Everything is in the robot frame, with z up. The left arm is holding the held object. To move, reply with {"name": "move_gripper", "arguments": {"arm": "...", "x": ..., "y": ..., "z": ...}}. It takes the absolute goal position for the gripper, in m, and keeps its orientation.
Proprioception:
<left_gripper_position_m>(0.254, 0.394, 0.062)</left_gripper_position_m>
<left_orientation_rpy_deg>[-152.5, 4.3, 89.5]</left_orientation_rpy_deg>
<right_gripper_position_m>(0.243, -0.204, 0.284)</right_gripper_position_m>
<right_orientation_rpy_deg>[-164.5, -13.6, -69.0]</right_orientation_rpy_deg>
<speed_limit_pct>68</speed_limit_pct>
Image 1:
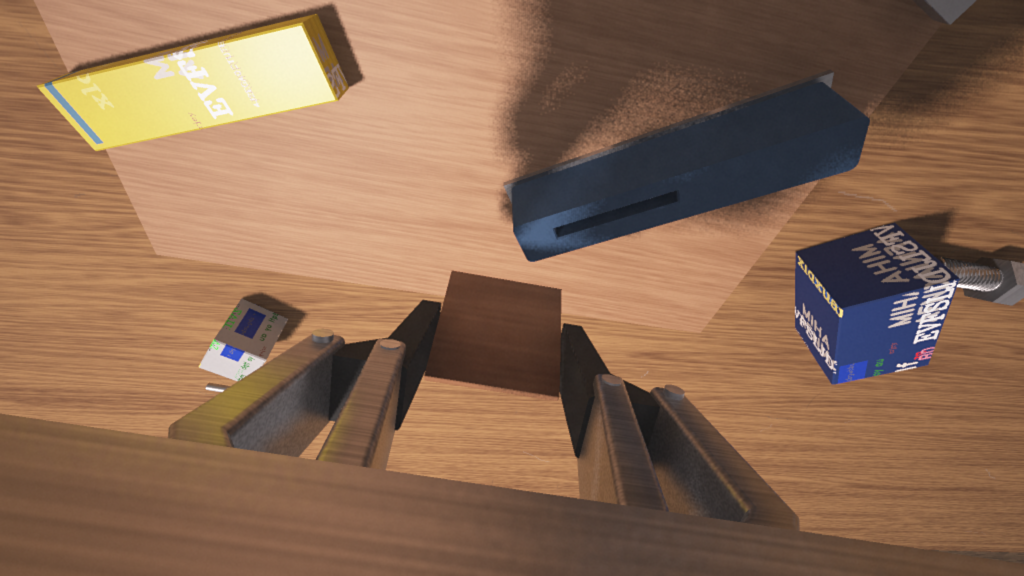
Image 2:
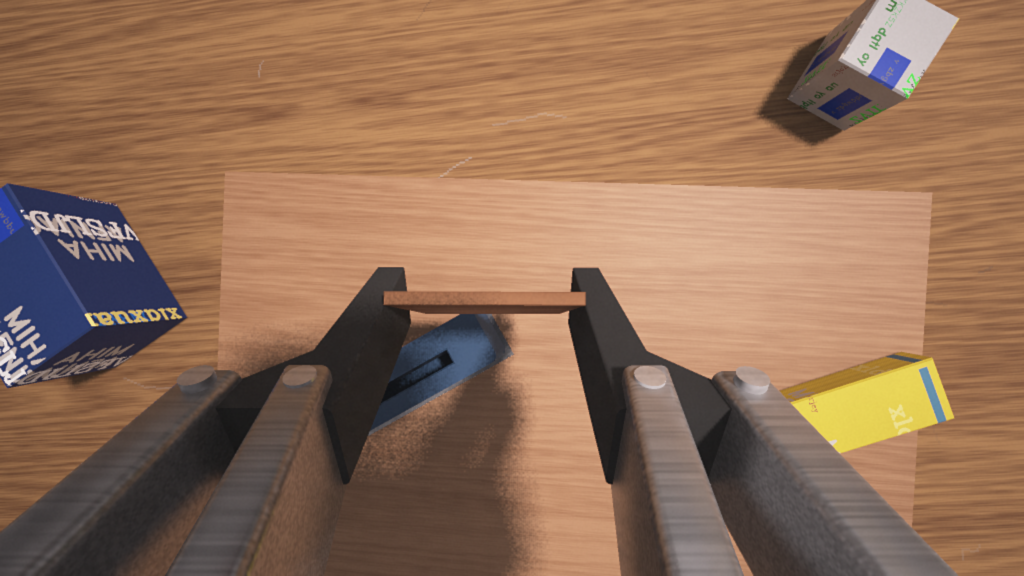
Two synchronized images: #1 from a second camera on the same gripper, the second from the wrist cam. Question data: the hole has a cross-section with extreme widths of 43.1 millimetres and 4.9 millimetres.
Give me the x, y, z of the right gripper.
(0.243, -0.204, 0.284)
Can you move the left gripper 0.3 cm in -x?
{"name": "move_gripper", "arguments": {"arm": "left", "x": 0.251, "y": 0.394, "z": 0.062}}
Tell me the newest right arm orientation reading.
[-164.5, -13.6, -69.0]
